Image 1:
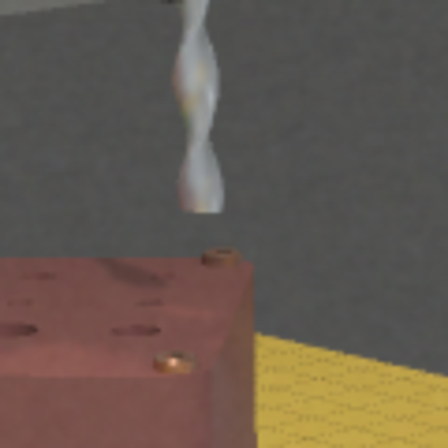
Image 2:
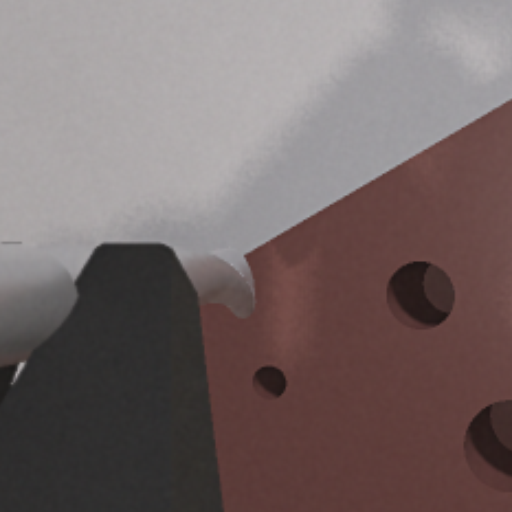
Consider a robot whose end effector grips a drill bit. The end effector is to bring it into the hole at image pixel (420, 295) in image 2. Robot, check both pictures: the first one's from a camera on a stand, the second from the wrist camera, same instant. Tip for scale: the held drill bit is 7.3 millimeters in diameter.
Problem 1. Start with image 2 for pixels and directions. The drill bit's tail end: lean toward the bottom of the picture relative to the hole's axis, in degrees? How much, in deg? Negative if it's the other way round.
-1
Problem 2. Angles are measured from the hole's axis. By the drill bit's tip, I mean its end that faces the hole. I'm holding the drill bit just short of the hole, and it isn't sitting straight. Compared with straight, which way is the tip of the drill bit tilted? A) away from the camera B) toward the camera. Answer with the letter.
A
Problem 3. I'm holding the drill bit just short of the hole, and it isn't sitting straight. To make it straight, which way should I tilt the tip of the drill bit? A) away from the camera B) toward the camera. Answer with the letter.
B
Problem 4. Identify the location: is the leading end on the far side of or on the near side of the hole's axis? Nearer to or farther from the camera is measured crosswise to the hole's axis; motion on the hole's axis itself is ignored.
Far side
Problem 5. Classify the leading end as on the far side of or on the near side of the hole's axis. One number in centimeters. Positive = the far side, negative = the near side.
1.34
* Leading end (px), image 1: (200, 209)
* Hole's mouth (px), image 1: (135, 331)
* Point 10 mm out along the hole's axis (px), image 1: (134, 268)
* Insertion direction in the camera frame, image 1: [0.04, 0.98, 0.18]
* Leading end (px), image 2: (237, 283)
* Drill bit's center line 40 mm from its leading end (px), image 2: (34, 300)
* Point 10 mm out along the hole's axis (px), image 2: (398, 303)
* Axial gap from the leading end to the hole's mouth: 1.73 cm
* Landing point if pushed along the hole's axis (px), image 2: (297, 272)
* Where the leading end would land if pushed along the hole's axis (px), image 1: (203, 316)
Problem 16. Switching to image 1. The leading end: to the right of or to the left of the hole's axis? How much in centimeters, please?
Right, 1.07 cm
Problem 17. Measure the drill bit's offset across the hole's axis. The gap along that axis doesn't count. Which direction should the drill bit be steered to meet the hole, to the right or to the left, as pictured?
It should be steered to the left.
